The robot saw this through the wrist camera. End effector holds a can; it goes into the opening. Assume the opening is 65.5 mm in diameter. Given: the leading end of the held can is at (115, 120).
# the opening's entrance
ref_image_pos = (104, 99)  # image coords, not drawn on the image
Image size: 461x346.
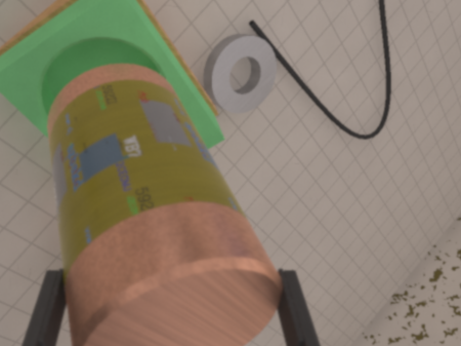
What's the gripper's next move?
Tilt the can's tail end 9° left and 4° toward the camera, pivoting on its leading end. Shift the can 5.1 mm left and 3.7 mm away from the camera. Then push it straight in.
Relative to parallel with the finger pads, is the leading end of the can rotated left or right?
Left
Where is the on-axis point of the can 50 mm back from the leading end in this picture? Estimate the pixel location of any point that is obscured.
(140, 195)
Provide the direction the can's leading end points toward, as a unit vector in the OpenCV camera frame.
[-0.29, -0.59, 0.75]
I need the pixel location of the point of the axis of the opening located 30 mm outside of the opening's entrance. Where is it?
(105, 130)
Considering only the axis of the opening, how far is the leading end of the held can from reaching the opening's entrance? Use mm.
27.8 mm
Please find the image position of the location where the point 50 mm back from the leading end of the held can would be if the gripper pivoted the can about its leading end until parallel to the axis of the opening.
(119, 191)
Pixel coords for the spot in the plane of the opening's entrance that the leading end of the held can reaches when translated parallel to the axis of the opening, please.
(114, 92)
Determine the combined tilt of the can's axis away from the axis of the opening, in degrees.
10°
